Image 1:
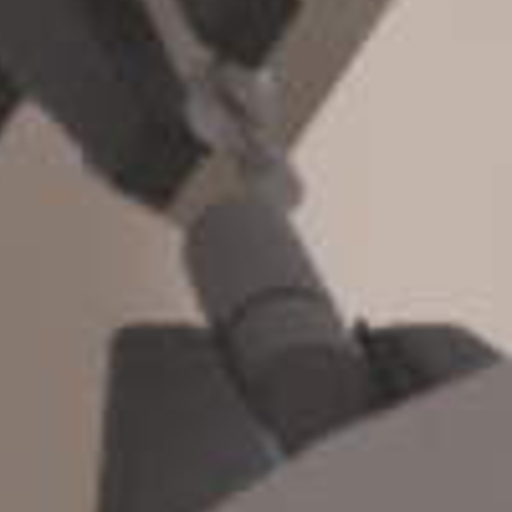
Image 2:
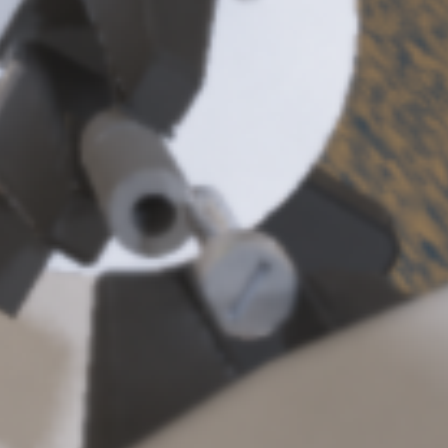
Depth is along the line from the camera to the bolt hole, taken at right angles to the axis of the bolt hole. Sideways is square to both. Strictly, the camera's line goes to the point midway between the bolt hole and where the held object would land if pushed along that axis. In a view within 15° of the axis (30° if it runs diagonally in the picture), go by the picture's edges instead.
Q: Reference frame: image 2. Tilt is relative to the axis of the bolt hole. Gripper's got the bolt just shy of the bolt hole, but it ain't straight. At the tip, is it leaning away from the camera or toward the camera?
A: Away
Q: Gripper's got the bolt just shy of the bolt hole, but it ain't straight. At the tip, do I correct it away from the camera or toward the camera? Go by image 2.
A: Toward
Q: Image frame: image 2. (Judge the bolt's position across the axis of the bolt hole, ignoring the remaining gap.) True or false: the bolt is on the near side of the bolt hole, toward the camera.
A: True
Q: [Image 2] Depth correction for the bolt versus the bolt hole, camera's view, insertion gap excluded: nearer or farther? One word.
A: farther
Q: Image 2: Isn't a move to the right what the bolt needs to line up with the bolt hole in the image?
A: No
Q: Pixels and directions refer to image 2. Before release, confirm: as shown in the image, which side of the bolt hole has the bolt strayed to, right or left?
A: Right
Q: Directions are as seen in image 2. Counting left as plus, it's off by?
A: -4.4 mm
